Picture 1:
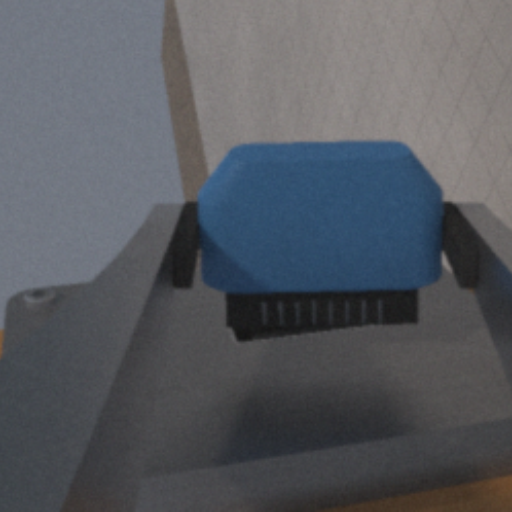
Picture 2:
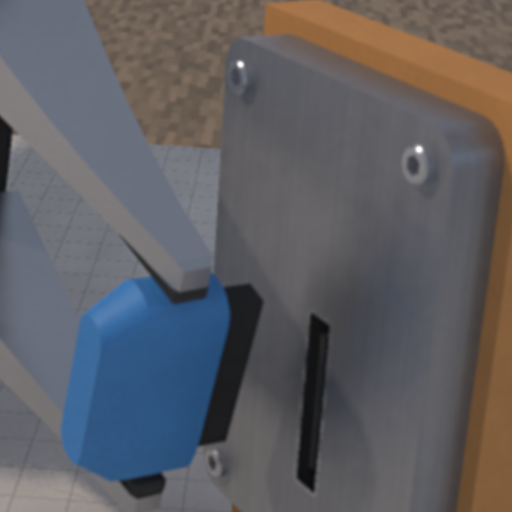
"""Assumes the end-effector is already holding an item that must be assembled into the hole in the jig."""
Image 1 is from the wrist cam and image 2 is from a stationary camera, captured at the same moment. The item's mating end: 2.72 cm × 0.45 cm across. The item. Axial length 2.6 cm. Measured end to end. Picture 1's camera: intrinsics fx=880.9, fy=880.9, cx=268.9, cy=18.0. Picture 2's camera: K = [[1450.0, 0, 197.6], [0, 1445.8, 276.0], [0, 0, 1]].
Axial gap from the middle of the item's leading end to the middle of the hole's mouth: 0.7 cm
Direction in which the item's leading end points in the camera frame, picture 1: [0.02, 0.98, 0.20]
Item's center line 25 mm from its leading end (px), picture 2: [83, 389]
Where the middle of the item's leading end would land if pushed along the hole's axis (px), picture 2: [276, 356]
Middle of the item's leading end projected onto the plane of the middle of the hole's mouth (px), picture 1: [321, 360]
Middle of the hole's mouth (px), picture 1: [320, 323]
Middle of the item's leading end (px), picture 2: [238, 364]
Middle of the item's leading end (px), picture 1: [321, 318]
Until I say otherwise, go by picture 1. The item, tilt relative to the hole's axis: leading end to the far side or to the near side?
Far side
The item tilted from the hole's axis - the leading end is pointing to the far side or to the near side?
Far side
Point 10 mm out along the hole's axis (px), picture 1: [321, 263]
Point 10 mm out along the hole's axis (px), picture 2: [254, 418]
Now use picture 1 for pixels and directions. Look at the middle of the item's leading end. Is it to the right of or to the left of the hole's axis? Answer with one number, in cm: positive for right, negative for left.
0.0
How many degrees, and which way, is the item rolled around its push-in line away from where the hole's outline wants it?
14° clockwise.
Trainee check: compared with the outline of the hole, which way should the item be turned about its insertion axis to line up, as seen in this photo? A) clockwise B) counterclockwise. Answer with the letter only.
B
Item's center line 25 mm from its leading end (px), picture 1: [319, 154]
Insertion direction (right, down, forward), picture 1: [0.00, 0.99, 0.16]
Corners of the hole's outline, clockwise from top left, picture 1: [230, 326], [396, 305], [409, 320], [237, 343]
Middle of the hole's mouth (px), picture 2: [312, 404]
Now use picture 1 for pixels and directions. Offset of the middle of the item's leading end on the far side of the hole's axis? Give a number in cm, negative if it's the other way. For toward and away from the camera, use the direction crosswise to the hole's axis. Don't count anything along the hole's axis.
-1.1
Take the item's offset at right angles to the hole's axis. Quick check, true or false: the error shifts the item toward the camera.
True
